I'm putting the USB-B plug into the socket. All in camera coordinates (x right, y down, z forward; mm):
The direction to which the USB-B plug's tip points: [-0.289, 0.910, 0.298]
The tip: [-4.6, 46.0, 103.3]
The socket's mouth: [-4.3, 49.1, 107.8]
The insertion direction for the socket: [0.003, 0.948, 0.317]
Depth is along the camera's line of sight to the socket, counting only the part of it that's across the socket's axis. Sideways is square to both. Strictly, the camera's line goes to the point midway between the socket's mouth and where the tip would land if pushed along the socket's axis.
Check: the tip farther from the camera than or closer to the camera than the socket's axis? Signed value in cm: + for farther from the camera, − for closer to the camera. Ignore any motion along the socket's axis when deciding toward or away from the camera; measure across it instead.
-0.3
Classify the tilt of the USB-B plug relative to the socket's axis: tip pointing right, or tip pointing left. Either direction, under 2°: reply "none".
Left
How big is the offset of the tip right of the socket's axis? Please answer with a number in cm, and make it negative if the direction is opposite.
0.0
